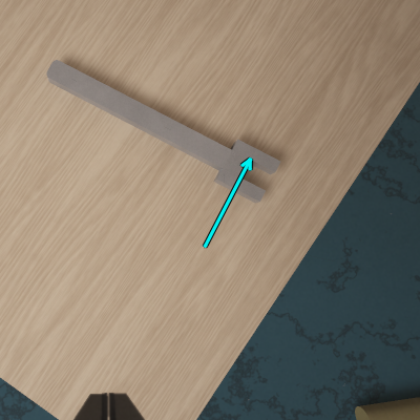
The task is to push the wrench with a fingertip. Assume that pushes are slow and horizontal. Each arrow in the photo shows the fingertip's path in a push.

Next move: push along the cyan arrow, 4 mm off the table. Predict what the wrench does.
It slides, and turns counterclockwise by about 20° (seen from above).
